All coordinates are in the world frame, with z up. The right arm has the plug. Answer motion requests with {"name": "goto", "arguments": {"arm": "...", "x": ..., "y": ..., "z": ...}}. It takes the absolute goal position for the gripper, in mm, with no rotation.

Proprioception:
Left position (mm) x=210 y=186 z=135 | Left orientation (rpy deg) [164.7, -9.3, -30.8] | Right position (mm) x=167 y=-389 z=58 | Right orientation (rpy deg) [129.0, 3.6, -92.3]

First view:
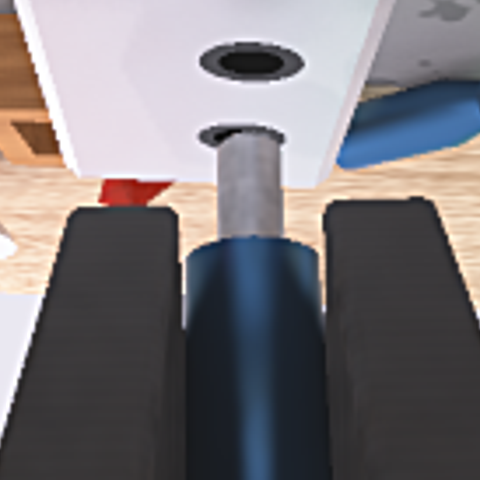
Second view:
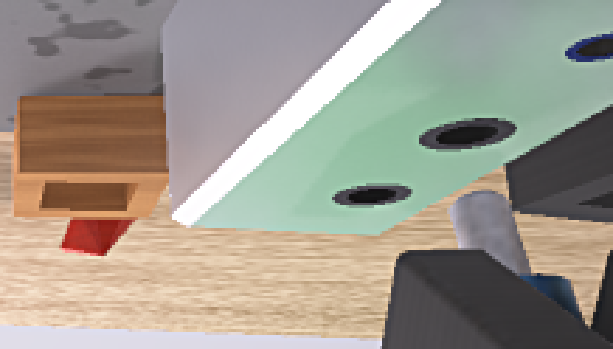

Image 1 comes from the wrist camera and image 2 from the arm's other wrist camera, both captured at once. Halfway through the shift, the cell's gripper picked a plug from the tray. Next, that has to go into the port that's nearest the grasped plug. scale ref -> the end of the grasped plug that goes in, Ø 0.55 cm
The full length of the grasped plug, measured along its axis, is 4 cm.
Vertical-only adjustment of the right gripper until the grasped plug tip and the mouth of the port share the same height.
{"name": "goto", "arguments": {"arm": "right", "x": 167, "y": -389, "z": 51}}
